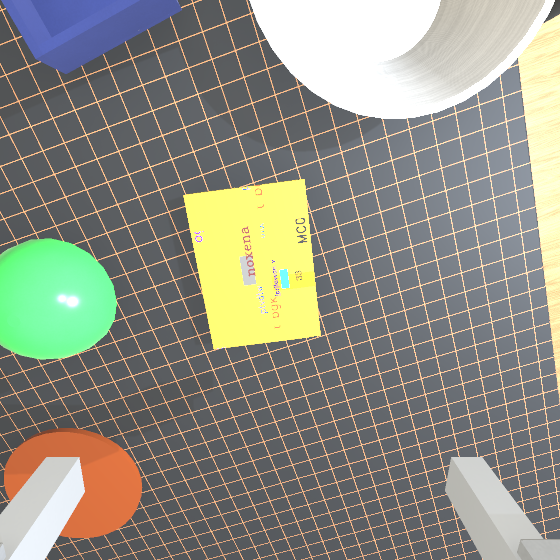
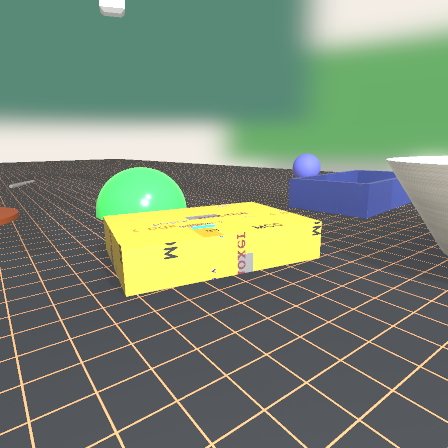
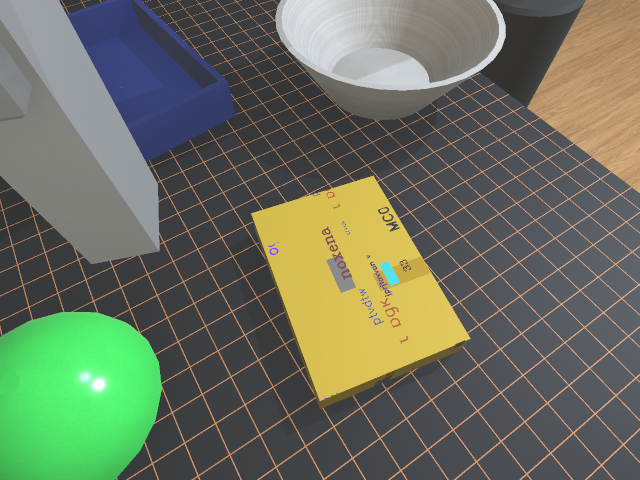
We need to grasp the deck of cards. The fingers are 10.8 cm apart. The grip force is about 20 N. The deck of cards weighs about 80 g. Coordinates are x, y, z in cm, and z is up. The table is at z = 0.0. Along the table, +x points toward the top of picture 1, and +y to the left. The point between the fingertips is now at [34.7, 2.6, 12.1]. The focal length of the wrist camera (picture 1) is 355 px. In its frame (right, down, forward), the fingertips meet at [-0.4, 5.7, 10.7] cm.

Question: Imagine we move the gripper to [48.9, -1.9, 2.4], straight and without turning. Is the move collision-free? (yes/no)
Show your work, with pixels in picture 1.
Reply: Path of the gripper's tip: [267, 469] to [366, 44]
Height above the table: 12.1 cm to 2.4 cm
After 14.6 cm, a finger hits the bowl at [486, 83].
Answer: no

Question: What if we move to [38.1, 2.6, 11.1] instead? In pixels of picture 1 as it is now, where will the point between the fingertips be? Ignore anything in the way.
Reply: [266, 351]

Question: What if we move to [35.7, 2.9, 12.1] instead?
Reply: [257, 440]

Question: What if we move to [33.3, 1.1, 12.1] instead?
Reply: [315, 504]

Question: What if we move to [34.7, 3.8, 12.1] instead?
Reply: [225, 469]

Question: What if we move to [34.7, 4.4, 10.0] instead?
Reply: [216, 424]

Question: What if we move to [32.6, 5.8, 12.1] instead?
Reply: [165, 525]
